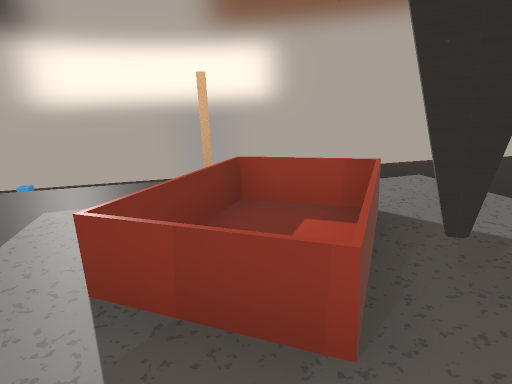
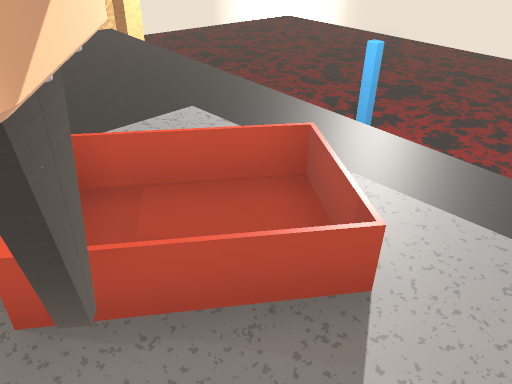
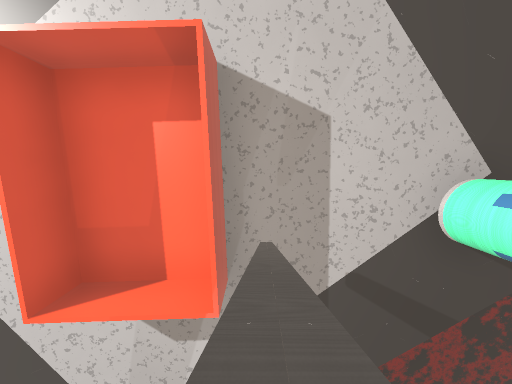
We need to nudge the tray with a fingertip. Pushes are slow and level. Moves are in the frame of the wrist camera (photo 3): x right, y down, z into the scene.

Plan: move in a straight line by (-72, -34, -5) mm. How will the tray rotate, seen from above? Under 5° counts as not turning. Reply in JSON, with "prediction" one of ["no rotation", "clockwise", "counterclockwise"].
{"prediction": "no rotation"}

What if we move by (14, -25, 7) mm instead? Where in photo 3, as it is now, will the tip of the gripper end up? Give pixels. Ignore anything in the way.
(282, 217)

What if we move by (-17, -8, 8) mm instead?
(245, 237)
